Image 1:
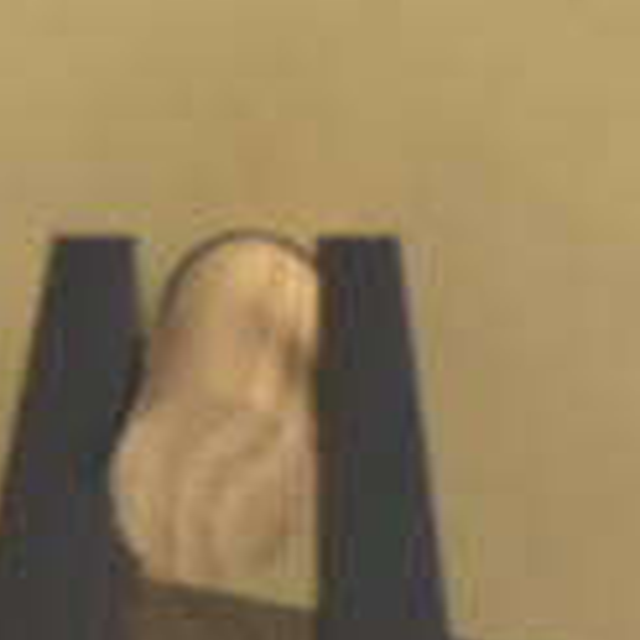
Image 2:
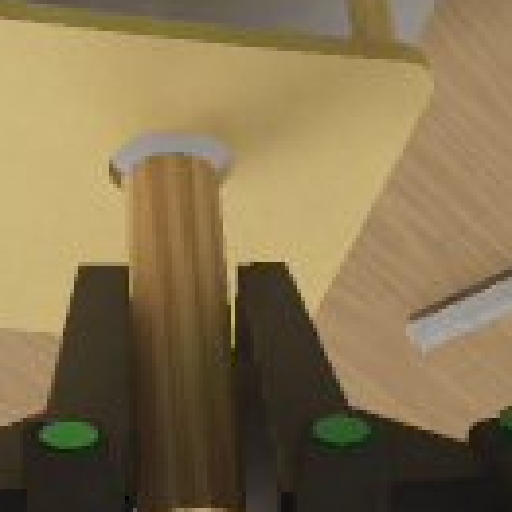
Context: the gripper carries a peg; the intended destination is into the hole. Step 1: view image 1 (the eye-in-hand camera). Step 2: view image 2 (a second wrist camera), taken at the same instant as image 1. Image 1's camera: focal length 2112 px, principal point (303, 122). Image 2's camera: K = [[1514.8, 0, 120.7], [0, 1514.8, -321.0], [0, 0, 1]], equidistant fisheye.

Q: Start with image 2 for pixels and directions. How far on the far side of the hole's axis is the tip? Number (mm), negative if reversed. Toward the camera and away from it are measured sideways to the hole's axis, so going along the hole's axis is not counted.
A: 1.2
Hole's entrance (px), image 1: (249, 321)
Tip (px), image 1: (250, 310)
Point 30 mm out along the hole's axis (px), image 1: (225, 429)
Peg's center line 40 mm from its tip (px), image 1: (215, 462)
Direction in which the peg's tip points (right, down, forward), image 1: [0.03, -0.14, 0.99]
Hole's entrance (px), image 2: (171, 167)
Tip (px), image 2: (170, 181)
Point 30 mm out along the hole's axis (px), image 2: (185, 388)
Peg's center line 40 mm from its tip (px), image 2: (189, 487)
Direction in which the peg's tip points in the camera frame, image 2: [-0.03, -0.56, 0.83]
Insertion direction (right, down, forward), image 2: [-0.03, -0.56, 0.83]
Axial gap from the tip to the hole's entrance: 1.3 mm
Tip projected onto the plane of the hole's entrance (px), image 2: (169, 173)
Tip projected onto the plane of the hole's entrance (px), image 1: (251, 307)
